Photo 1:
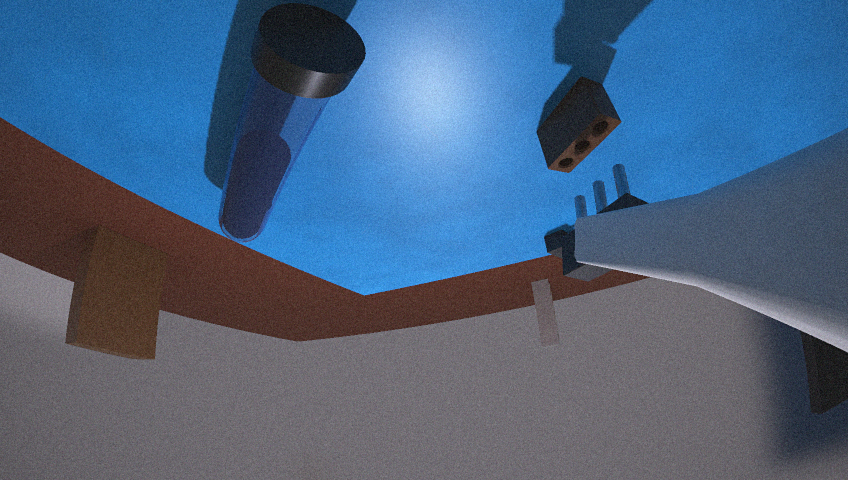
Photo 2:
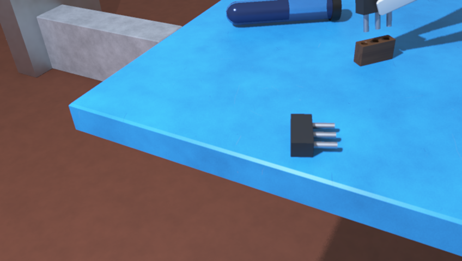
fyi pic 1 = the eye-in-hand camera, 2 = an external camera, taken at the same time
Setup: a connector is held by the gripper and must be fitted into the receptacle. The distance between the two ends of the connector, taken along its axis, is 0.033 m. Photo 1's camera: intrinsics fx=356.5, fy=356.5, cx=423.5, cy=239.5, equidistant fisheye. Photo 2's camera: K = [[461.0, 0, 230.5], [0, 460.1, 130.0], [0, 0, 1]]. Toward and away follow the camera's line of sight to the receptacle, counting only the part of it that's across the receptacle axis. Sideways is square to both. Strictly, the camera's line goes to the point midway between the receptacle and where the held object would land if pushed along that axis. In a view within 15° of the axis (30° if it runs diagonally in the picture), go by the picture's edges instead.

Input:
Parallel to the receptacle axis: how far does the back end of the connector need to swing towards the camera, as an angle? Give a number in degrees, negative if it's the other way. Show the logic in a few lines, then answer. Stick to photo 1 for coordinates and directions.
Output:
If it were straight, the connector would be seen about 63° from end-on
It's seen about 55° from end-on
Its back end leans 63 - 55 = 8° nearer to the camera, so its leading end points further from the camera
Answer: -8

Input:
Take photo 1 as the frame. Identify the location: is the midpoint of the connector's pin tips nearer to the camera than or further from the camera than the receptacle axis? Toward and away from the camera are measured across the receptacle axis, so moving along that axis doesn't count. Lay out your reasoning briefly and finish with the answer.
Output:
Photo 1: leading end at (598, 183), receptacle at (583, 146)
Photo 2: leading end at (377, 28), receptacle at (375, 40)
Let g be the gap along the axis, d the offset away from photo 1's camera, and s the offset to the right in photo 1
s ≈ 0.4 mm
In photo 1 it looks 15.7 mm out along the axis: 0.84 g + 0.55 d = 15.7
In photo 2 it looks 10.7 mm out along the axis: 0.91 g - 0.42 d - 0.01 s = 10.7
Solving: g = 14.6 mm, d = 6.2 mm
Answer: further

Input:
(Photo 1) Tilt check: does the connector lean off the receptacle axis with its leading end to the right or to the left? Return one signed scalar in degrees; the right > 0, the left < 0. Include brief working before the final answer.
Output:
Leading end at (598, 183)
10 mm back along its center line: (601, 205)
If it were straight, that would be at (605, 206)
The difference has a component of 3.6 px to the left
At about 2.55 px/mm, that's 3.6 / 2.55 = 1.4 mm
Its back end leans asin(1.4 / 10) = 8° that way, so its leading end points to the right
Answer: +8
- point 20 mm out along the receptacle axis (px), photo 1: (599, 189)
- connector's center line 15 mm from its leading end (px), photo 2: (377, 12)
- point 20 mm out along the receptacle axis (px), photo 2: (378, 20)
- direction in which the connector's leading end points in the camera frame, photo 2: [0.14, 0.89, 0.43]
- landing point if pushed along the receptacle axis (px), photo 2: (375, 43)
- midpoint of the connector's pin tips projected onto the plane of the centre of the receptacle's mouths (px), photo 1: (587, 153)
